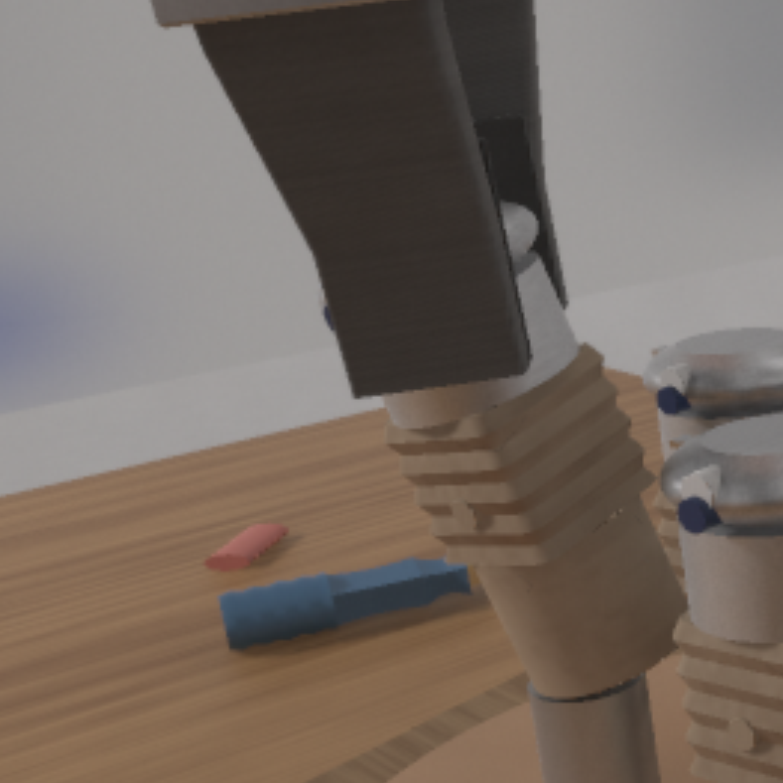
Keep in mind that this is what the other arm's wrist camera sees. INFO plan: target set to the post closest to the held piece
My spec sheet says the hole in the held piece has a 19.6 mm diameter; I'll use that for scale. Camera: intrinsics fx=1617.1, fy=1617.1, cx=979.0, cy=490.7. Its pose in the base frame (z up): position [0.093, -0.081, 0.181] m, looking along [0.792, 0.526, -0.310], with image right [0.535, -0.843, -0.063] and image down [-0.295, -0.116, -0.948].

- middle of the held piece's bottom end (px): [614, 649]
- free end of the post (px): [586, 677]
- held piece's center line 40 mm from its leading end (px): [510, 431]
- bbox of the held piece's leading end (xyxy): [534, 603, 693, 699]
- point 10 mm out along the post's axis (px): [578, 620]
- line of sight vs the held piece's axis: 66.6°
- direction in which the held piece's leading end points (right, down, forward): [0.31, 0.87, 0.39]
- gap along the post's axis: 3.7 mm
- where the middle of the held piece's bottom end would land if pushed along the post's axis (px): [617, 670]
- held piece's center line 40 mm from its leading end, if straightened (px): [579, 411]
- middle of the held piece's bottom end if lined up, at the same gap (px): [583, 656]
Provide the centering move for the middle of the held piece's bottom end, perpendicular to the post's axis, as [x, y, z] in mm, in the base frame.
[-4.3, 2.5, 0.0]
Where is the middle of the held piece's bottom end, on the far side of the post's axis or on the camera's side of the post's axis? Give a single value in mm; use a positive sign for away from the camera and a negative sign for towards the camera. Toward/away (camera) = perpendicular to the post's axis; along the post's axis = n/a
1.0
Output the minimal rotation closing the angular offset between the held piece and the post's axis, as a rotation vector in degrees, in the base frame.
[9, 13, 0]
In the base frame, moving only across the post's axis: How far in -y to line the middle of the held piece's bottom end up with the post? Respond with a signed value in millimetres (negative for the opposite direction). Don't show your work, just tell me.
-2.5
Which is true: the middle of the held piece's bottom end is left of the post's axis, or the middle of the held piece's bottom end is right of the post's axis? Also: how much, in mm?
right, 4.9 mm
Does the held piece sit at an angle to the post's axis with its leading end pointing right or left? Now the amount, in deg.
right, 15.3°
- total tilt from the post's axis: 15.5°
